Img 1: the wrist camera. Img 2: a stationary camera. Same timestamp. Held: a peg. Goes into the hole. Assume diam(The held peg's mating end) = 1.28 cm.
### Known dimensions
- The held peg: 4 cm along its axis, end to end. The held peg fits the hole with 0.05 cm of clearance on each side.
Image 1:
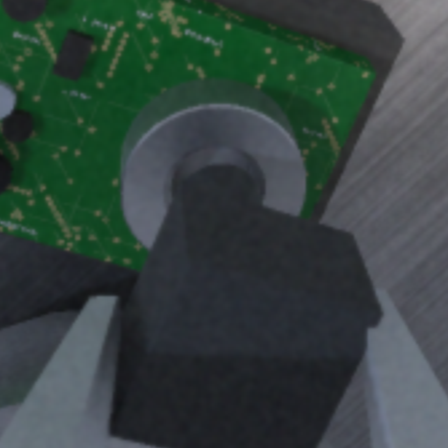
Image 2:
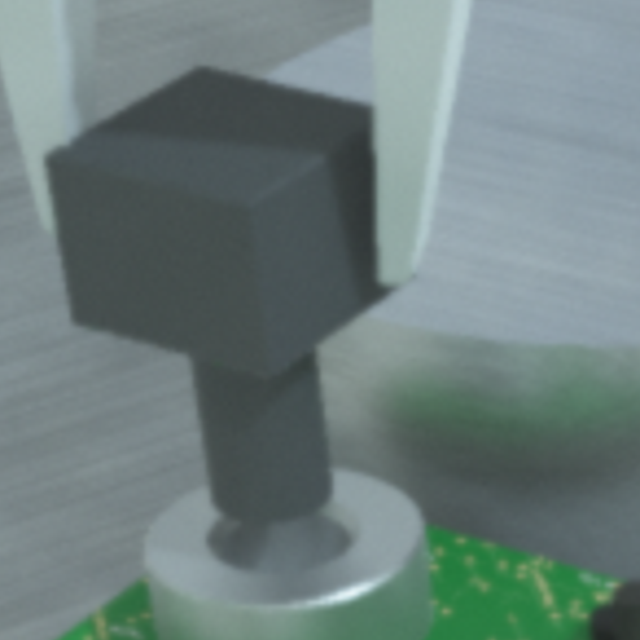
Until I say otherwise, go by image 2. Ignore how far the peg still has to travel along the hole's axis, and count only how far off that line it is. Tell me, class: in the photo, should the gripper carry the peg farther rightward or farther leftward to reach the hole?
It should carry it farther rightward.
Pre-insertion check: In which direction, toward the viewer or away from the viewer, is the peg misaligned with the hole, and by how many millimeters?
Toward the viewer, 1 mm
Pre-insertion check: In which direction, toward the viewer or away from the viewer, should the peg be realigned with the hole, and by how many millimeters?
Away from the viewer, 1 mm
